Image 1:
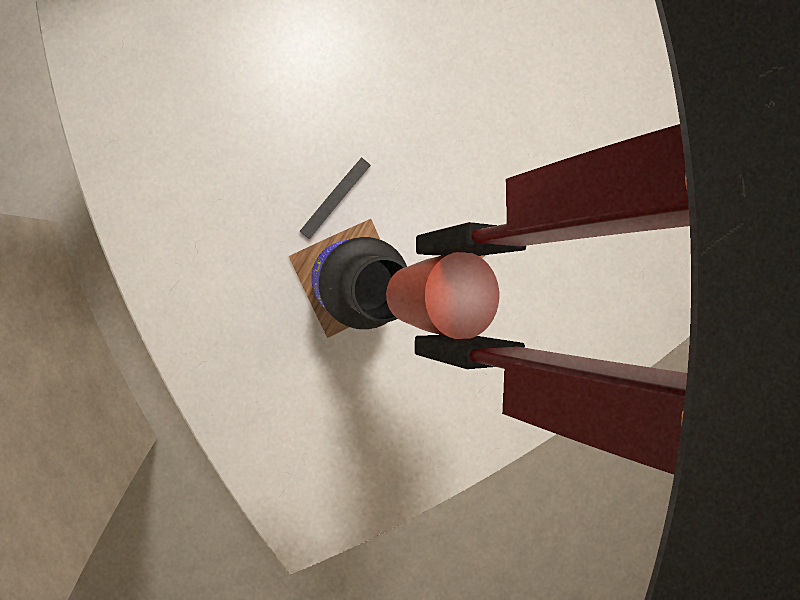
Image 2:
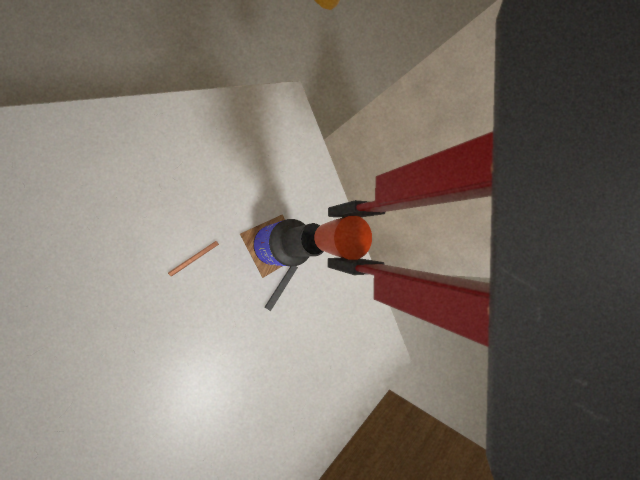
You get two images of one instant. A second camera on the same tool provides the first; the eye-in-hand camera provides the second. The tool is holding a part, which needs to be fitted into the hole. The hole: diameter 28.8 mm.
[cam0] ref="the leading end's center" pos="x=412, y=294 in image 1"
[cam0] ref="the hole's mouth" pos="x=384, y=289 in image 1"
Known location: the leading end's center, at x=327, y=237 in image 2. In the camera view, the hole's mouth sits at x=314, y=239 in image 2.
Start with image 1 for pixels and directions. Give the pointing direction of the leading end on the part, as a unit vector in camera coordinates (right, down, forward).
[-0.40, -0.02, 0.92]

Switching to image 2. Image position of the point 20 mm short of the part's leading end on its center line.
x=339, y=237

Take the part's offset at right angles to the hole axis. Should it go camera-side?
No.

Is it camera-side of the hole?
Yes.

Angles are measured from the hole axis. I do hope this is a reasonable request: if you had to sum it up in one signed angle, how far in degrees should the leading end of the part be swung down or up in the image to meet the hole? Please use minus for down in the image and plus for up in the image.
-4°

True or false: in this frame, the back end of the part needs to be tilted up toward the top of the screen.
True

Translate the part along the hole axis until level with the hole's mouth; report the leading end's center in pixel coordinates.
x=309, y=239

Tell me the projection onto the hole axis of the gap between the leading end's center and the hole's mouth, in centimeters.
3.03

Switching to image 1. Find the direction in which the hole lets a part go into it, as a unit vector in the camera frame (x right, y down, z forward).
[-0.26, -0.10, 0.96]

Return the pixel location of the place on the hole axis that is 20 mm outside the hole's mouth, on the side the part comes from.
x=394, y=293

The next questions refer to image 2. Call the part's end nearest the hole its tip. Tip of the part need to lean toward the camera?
Yes

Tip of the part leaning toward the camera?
No

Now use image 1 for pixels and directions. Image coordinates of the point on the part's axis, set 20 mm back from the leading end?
x=435, y=295

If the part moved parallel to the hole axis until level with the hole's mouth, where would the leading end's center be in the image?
x=394, y=289

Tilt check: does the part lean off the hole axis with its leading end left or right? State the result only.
left

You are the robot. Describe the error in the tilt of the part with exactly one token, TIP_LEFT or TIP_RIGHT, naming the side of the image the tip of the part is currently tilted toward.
TIP_LEFT

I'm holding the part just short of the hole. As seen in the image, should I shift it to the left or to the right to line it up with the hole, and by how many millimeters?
To the left, 5.2 mm

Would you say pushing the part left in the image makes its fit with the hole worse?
No
